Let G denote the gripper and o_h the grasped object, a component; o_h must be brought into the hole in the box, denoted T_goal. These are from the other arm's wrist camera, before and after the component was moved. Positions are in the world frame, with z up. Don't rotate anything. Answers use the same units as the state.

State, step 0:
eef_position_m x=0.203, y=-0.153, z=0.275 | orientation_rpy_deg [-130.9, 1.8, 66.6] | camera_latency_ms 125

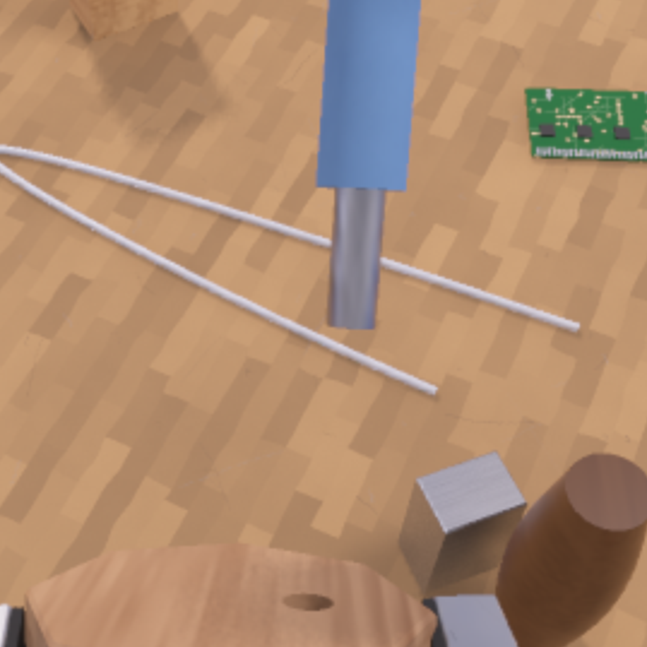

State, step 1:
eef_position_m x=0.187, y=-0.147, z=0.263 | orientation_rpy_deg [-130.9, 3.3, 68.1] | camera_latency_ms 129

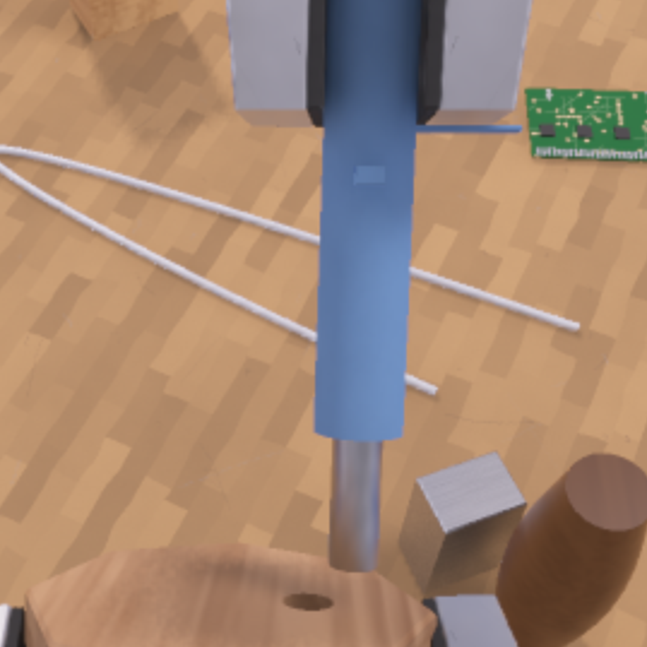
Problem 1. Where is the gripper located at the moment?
x=0.187, y=-0.147, z=0.263
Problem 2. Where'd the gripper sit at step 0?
x=0.203, y=-0.153, z=0.275
